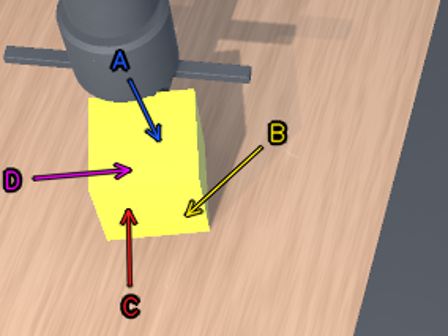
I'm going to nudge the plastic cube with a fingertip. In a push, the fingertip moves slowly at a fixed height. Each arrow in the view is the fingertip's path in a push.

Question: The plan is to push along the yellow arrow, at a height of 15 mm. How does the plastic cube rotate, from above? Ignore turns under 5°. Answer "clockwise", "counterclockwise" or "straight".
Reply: clockwise
